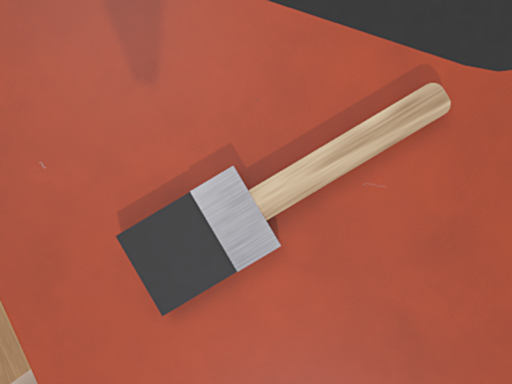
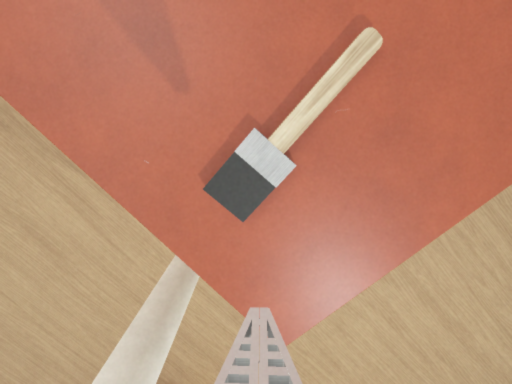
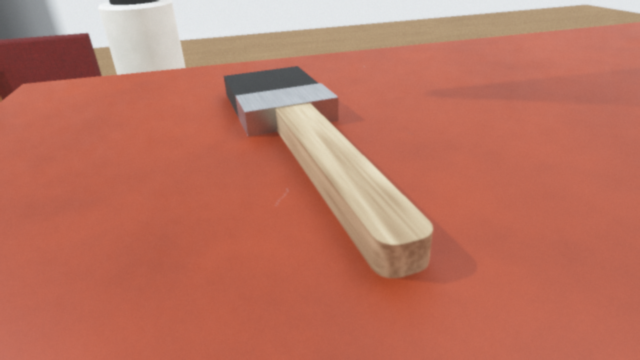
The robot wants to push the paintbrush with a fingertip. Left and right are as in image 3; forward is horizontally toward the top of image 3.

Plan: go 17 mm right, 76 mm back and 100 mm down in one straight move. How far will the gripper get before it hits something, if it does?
All the way
